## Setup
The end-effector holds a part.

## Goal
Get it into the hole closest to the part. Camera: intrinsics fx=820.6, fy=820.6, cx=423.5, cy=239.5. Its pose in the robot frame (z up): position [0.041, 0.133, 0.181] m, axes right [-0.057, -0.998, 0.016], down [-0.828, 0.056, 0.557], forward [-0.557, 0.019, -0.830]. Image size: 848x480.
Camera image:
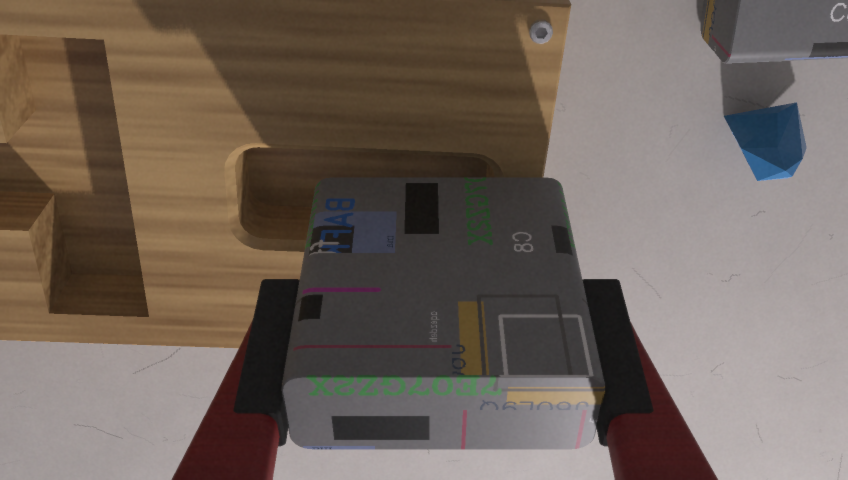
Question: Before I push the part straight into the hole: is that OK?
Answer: Not yet. Swing the part's back end 6.5 degrees to the near side, pivoting on its leading end. Twist it 3.5 degrees clockwise, as seen from its back end. Move the part 17 mm left. Then push it straight in.
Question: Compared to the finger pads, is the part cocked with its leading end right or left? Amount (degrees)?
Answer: 0.0 degrees
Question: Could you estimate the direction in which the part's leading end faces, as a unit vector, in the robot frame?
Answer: [0.11, -0.02, -0.99]
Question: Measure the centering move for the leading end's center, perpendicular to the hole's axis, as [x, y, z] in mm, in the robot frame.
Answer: [2.0, 16.7, 0.0]
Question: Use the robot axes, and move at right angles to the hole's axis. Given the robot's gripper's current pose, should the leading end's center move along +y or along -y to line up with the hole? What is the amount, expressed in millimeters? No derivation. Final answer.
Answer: +y, 17 mm
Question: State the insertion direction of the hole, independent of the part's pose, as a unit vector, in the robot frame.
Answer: [0.00, 0.00, -1.00]
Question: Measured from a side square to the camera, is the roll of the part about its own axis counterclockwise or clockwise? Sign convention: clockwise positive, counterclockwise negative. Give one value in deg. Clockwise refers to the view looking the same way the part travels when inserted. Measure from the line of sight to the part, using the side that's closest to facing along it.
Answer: 1.6
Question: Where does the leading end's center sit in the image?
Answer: (438, 213)
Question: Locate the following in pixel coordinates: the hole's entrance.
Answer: (364, 203)
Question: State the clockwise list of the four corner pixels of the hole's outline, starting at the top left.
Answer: (231, 150), (497, 162), (486, 252), (238, 242)
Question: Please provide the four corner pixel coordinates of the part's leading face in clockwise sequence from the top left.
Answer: (313, 176), (564, 176), (554, 247), (321, 247)
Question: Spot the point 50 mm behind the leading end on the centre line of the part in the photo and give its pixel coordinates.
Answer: (442, 386)
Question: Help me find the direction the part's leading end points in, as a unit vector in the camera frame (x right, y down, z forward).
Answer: [0.00, -0.65, 0.76]
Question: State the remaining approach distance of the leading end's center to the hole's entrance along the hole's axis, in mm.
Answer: 3 mm
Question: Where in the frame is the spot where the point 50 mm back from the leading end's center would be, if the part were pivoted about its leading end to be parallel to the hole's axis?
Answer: (447, 364)
